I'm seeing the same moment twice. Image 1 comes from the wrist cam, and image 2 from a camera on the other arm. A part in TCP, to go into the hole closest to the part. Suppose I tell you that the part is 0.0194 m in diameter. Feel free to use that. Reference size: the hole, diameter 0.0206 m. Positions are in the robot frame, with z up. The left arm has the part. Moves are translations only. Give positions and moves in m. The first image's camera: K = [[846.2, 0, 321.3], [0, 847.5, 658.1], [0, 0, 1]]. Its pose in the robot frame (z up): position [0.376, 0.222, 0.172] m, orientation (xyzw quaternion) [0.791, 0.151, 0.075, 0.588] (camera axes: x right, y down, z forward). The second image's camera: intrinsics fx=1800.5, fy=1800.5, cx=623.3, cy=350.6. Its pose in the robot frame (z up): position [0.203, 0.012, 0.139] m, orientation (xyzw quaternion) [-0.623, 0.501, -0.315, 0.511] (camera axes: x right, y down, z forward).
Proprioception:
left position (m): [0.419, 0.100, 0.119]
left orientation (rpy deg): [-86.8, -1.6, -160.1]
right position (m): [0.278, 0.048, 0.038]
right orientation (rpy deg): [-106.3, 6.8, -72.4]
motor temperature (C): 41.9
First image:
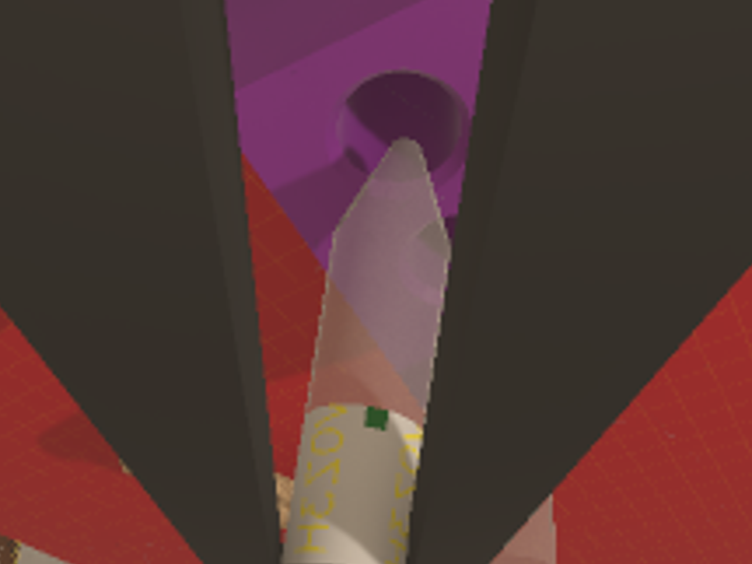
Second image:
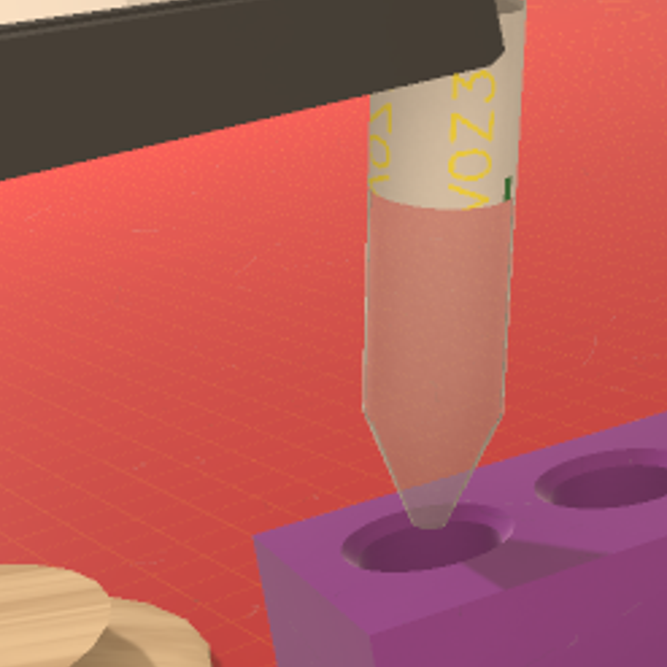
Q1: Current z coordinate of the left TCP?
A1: 0.119 m
